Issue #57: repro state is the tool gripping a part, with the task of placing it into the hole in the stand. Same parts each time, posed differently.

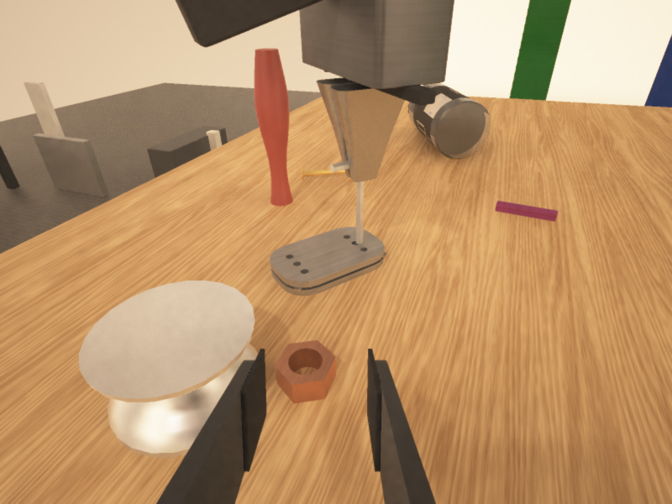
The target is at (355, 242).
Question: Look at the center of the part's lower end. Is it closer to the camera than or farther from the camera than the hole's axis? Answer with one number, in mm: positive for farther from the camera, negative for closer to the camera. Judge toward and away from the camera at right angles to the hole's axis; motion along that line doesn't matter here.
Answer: -1.3

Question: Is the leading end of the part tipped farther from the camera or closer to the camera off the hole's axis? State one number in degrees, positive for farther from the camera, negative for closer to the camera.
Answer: 0

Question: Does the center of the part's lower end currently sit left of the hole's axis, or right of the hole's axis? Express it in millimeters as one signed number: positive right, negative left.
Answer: 3.1

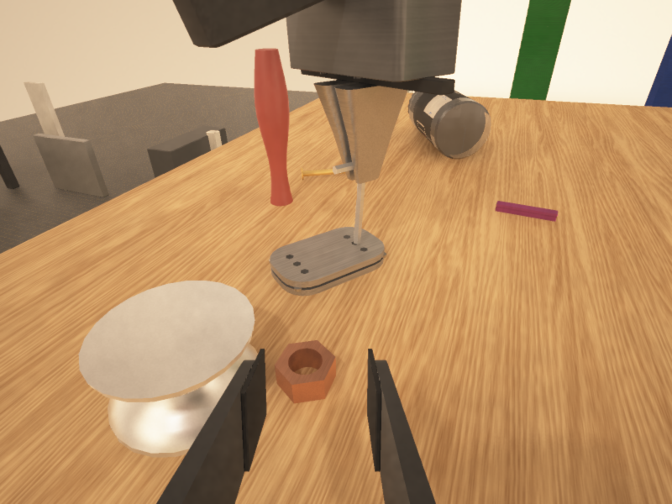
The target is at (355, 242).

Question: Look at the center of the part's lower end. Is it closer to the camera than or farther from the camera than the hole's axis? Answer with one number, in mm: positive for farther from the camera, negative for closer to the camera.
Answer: -1.9

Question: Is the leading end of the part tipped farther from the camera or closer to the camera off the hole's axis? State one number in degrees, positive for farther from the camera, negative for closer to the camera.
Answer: 3

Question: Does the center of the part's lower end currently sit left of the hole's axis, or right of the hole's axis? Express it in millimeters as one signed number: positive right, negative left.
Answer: 1.3

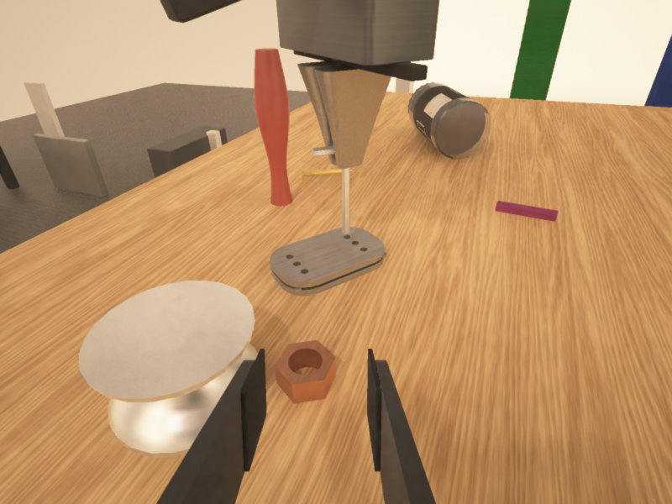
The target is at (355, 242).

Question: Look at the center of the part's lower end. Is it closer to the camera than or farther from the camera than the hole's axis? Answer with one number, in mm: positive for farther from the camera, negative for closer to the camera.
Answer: -4.0

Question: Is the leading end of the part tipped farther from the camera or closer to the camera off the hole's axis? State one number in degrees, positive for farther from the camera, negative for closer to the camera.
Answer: 0

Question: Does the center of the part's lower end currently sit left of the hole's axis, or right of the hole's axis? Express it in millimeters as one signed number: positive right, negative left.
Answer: -6.6
